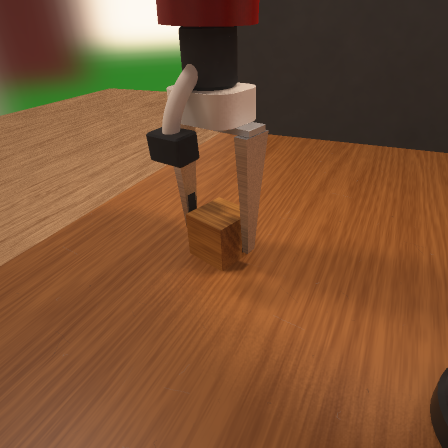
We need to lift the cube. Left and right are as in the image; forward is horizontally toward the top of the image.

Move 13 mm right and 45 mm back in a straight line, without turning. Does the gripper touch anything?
Yes.
